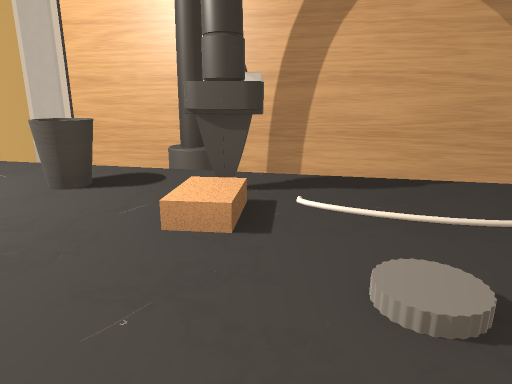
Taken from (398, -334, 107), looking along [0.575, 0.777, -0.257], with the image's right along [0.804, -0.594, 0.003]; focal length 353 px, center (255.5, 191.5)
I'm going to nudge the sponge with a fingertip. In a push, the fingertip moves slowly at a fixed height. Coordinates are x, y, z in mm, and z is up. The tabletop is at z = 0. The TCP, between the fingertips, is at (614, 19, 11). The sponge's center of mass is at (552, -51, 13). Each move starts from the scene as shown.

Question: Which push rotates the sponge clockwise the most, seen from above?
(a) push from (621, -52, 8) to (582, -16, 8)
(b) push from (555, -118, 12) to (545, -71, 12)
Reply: (b)
